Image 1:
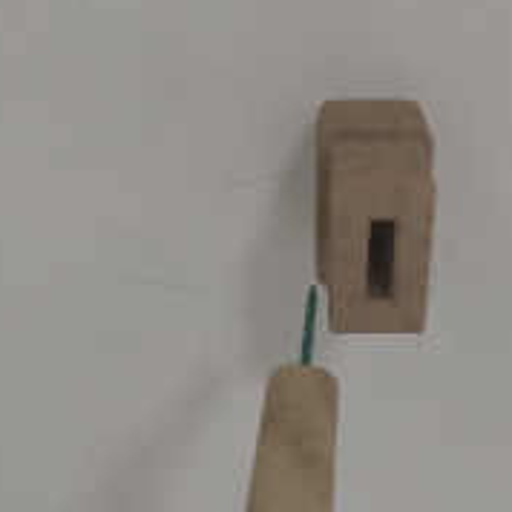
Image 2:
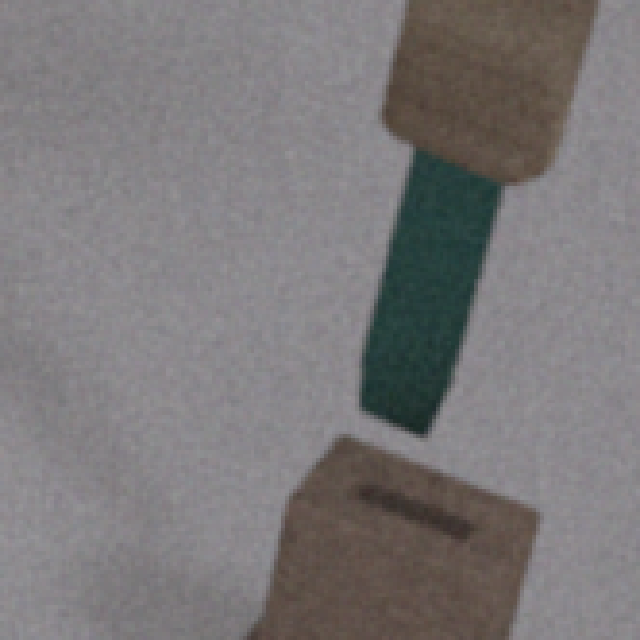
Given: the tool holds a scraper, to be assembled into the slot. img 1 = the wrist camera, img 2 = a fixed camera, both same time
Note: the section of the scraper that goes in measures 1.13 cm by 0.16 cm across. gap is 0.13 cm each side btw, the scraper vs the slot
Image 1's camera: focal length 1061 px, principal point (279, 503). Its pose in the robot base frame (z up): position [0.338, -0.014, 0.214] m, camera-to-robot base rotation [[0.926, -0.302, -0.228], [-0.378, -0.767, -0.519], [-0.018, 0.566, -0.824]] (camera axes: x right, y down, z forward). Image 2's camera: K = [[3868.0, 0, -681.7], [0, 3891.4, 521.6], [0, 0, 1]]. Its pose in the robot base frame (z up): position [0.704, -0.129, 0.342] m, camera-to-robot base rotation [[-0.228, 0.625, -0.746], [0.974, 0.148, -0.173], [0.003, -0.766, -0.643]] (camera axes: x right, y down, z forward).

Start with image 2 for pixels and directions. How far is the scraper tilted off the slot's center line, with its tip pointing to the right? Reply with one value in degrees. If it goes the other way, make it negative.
-1

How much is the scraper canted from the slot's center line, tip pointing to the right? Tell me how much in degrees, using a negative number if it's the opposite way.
-1

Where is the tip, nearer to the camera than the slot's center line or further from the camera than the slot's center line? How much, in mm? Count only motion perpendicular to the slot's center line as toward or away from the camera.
further, 13 mm

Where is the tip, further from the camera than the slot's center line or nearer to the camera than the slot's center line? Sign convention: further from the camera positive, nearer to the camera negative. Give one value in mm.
+13

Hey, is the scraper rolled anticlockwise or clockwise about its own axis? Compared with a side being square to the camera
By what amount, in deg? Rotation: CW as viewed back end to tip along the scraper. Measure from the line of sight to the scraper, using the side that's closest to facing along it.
clockwise, 19°

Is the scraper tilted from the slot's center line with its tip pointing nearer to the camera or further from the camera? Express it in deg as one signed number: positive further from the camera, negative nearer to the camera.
-3

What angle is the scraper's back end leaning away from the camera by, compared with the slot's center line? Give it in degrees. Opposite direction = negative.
+3

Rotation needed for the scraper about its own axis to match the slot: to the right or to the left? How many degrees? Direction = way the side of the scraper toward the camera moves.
right, 4°

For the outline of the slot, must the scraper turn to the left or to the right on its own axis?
right
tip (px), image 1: (311, 310)
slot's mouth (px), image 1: (380, 262)
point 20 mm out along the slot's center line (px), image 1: (388, 312)
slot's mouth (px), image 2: (414, 505)
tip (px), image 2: (392, 423)
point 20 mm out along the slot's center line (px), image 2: (446, 373)
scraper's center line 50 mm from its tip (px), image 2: (484, 71)
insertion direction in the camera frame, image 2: [0.00, 0.77, 0.64]
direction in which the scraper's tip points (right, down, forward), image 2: [-0.04, 0.79, 0.61]
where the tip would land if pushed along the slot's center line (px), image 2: (390, 432)
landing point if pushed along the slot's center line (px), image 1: (311, 307)

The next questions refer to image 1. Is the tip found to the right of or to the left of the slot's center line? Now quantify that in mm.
left, 12 mm

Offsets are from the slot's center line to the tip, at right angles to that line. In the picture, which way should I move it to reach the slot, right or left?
right
